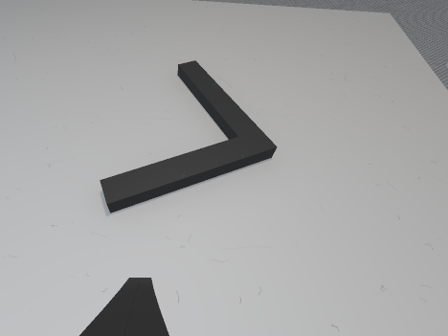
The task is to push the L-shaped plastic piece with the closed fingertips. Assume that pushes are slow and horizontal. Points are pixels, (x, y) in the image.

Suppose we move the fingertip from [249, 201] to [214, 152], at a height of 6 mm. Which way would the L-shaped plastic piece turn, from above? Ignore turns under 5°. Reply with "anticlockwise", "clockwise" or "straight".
straight
